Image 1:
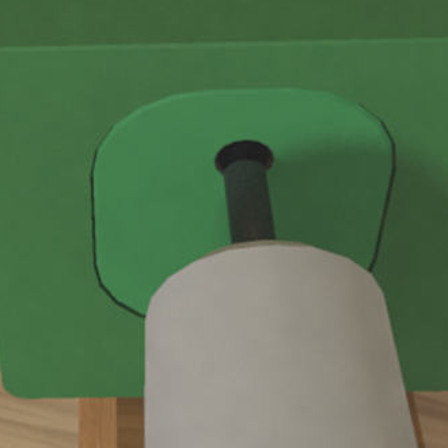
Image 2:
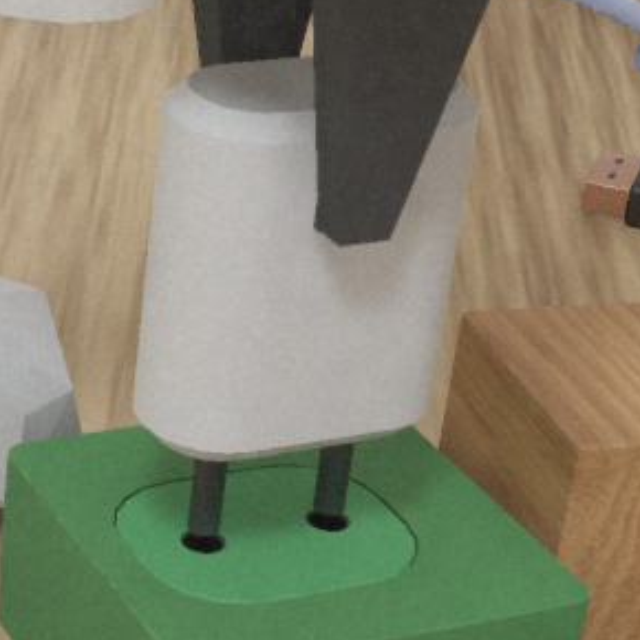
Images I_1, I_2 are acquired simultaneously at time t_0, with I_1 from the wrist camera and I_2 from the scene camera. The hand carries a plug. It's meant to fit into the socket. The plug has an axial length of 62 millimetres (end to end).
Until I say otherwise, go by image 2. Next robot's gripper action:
It's lined up and straight, so guide it straight in.
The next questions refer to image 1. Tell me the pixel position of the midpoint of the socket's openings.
x=238, y=219
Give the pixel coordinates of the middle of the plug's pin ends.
x=239, y=230
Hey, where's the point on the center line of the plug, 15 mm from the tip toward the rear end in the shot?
x=253, y=350
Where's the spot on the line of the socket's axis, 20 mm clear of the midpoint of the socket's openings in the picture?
x=258, y=382
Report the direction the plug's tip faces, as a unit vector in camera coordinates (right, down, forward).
[-0.01, -0.67, 0.74]
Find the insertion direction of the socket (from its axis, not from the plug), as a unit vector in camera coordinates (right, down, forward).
[-0.01, -0.67, 0.74]
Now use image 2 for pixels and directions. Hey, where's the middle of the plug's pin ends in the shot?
x=266, y=520
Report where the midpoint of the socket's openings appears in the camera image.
x=266, y=530
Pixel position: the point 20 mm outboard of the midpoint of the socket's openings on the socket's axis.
x=284, y=399
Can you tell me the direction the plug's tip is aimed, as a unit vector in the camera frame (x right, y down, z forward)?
[-0.07, 0.85, 0.52]
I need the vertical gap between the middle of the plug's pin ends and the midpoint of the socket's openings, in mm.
2 mm
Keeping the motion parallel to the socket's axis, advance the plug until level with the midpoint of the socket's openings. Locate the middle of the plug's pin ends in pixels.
x=264, y=531
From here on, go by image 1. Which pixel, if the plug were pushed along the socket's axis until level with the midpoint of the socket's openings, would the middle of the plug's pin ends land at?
x=237, y=217
